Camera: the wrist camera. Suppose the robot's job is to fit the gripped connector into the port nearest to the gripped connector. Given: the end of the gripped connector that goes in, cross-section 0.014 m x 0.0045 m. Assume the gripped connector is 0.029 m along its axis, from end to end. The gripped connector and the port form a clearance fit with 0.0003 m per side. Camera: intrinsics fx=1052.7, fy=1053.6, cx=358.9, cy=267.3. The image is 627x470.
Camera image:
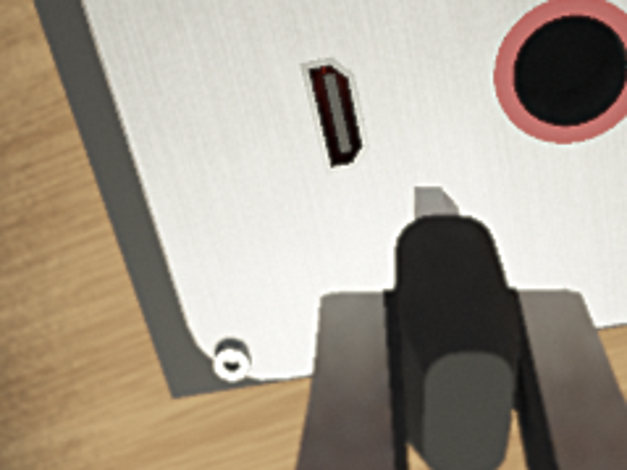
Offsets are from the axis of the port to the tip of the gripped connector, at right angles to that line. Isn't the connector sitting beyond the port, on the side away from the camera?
No

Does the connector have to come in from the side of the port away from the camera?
No

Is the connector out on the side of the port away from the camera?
No

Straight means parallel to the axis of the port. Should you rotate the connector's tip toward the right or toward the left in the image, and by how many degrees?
Toward the right, 2°

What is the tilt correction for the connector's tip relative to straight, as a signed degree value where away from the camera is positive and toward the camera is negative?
-2°

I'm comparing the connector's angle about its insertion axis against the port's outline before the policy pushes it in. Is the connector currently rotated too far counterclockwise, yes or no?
No.

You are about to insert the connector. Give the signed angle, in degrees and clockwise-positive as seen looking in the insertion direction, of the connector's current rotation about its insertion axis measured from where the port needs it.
+11°

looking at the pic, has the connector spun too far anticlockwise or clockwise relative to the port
clockwise

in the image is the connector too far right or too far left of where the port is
too far right

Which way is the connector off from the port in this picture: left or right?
right

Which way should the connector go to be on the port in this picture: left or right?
left
